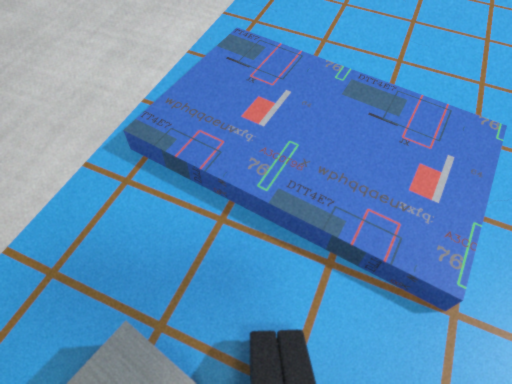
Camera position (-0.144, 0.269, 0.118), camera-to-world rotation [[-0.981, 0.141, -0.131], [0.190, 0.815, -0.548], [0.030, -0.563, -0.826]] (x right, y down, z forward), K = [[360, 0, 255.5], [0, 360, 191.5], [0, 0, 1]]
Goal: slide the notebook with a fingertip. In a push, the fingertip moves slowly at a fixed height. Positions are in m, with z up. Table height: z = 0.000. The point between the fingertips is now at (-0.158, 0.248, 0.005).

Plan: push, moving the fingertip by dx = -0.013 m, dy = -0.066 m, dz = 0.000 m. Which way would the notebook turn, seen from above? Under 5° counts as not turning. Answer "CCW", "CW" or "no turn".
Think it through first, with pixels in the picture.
The push goes from (275, 343) to (271, 164).
In the picture, it goes mostly up.
The center of mass is at (317, 137).
The push's line passes left of the center of mass.
Pushing up, left of the center of mass, turns it clockwise.
Answer: CW
